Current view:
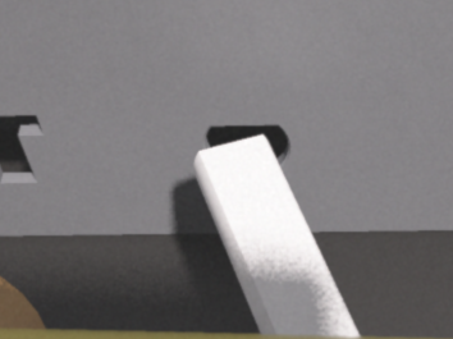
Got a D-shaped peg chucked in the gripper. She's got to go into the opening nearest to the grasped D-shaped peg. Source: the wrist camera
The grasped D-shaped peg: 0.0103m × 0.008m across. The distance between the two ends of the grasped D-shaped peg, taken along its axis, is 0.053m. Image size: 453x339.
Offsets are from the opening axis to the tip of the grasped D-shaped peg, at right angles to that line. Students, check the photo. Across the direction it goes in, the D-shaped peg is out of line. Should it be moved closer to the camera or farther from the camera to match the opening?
Farther
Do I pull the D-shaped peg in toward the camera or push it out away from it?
Push it out away from the camera, 6.8 mm.
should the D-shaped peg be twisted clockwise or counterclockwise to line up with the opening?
counterclockwise
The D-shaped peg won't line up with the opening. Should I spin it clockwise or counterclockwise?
Spin it 3.3° counterclockwise.
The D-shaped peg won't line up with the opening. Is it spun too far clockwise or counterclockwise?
It's spun 3.3° too far clockwise.
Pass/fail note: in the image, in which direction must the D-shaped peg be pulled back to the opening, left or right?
Right
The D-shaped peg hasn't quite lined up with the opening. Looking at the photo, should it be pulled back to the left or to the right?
It should be pulled back to the right.
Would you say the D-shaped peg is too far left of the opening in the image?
Yes
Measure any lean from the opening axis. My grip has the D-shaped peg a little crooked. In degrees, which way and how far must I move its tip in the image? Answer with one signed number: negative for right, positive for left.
-21.7°
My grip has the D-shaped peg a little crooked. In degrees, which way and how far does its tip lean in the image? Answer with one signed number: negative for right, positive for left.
21.7°
